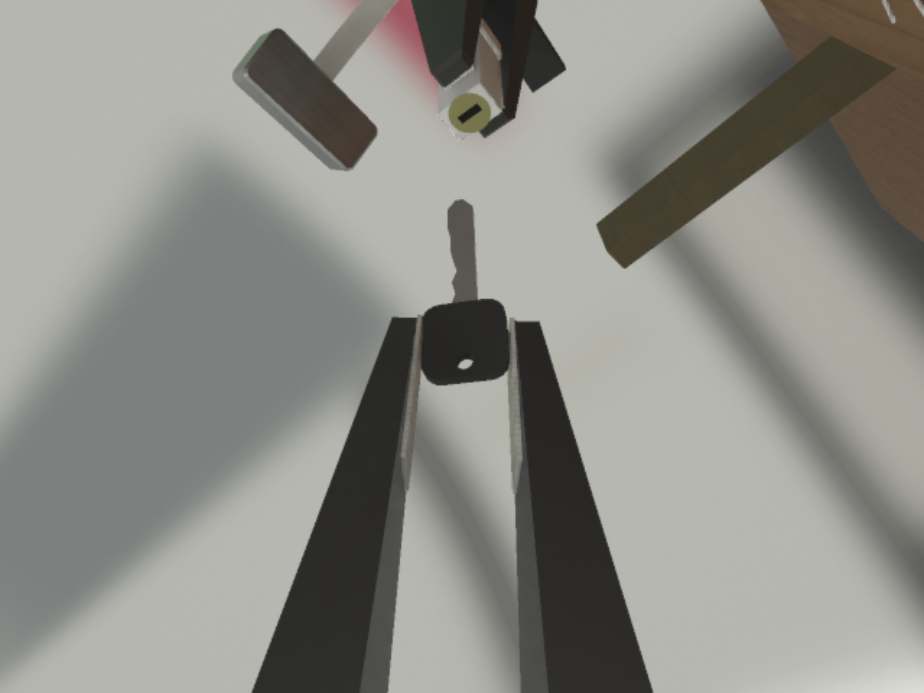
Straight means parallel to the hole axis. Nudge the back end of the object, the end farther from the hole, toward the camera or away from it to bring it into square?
Toward the camera

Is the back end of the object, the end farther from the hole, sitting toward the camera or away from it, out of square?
Away from it

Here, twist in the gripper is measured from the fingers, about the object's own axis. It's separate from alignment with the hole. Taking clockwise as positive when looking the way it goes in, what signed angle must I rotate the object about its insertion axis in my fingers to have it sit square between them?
12°

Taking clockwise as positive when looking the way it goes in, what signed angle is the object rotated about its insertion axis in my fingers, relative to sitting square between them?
-12°

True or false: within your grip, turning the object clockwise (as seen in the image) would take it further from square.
False

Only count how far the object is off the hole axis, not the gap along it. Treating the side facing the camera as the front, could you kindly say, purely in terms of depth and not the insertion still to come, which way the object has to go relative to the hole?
Toward the front

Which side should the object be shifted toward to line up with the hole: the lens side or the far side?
the lens side

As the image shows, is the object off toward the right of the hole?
No

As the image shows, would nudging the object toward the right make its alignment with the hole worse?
No

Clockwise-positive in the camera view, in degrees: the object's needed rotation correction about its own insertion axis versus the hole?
-27°
